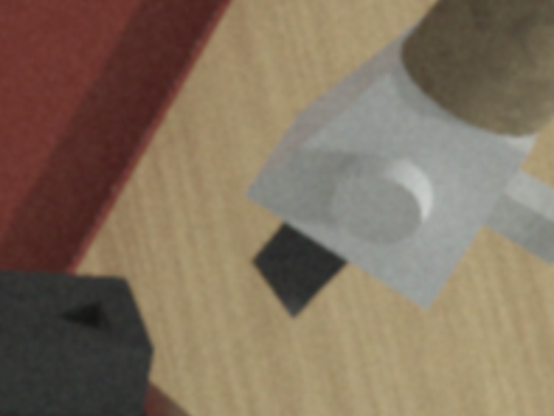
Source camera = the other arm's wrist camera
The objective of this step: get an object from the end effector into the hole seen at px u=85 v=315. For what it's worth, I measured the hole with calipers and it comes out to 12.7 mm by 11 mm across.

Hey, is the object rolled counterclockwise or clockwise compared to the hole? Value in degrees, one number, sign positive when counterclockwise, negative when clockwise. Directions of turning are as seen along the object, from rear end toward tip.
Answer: -29
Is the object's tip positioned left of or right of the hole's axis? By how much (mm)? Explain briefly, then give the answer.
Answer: Tip at (286, 285), hole at (85, 315)
Gap along the axis ≈ 7.5 mm
Pushed straight in, it lands at (277, 325)
Its miss has a component of 190.3 px right
Scale that way ≈ 6.21 px/mm
Offset = 190.3 / 6.21 = 30.6 mm
Answer: 30.6 mm right
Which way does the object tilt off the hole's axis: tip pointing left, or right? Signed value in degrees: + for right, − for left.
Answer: -18
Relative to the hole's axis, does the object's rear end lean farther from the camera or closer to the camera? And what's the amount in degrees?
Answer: 26° closer
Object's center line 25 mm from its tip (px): (372, 192)
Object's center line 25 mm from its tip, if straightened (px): (321, 140)
